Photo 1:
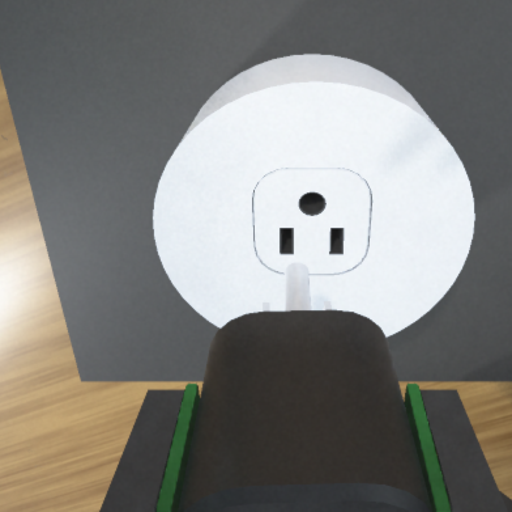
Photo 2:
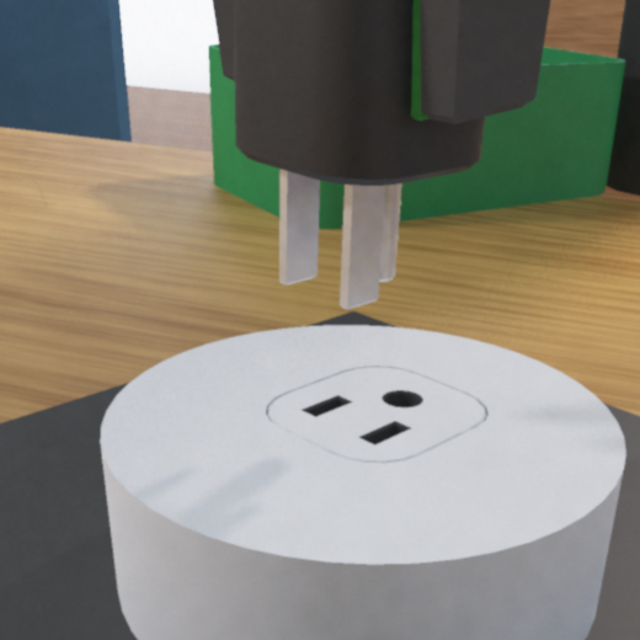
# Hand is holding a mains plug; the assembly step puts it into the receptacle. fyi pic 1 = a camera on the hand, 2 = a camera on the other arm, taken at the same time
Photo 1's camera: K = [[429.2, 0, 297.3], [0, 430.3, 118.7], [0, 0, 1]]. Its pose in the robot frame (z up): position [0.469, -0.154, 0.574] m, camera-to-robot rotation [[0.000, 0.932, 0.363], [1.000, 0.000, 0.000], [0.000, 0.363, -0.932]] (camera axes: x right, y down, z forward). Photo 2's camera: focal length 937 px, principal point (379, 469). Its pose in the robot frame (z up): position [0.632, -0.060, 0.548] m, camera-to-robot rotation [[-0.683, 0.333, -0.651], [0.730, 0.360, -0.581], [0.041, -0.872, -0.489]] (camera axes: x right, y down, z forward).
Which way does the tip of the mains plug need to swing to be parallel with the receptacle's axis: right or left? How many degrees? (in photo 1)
1° right

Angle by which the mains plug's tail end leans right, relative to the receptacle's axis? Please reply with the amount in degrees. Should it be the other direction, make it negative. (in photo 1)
1

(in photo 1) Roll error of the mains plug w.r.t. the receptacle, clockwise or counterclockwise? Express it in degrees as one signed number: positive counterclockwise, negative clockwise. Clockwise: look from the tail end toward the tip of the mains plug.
0

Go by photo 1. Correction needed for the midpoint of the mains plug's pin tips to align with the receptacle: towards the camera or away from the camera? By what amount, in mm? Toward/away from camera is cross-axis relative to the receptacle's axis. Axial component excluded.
3 mm towards
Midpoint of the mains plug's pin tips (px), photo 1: (296, 293)
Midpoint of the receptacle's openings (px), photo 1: (311, 224)
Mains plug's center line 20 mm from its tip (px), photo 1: (299, 383)
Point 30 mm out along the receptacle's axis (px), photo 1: (316, 321)
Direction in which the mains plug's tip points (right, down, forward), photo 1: [-0.02, -0.36, 0.93]
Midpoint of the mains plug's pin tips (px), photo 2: (352, 285)
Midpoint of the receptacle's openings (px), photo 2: (378, 409)
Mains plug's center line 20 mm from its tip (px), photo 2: (359, 146)
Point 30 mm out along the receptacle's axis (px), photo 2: (386, 221)
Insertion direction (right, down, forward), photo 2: [-0.04, 0.87, 0.49]
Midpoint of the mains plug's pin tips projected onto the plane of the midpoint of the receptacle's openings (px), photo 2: (349, 406)
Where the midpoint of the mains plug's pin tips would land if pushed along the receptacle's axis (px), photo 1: (297, 233)
